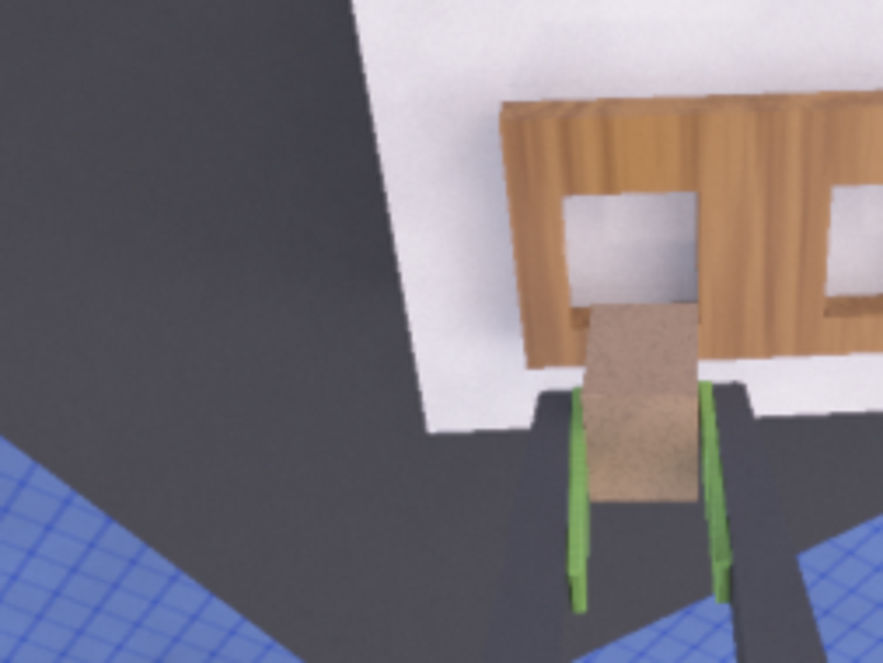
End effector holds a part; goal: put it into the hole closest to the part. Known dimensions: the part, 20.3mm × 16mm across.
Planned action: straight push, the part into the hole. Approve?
No. Tilt the part's back end 4 deg right, pivoting on its leading end. Then push it straight in.
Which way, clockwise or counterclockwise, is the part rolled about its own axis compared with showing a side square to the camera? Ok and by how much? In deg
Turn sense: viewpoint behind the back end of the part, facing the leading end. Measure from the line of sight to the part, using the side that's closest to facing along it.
Counterclockwise, 4 deg
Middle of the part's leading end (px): [646, 354]
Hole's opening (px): [632, 262]
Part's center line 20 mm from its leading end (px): [642, 442]
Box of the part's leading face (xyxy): [592, 302, 698, 403]
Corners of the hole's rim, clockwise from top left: [559, 196], [699, 191], [699, 323], [570, 329]
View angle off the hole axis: 33 deg
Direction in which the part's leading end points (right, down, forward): [-0.01, -0.58, 0.82]
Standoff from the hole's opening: 26 mm
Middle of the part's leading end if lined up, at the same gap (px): [635, 354]
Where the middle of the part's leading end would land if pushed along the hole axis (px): [642, 262]
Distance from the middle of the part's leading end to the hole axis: 2 mm
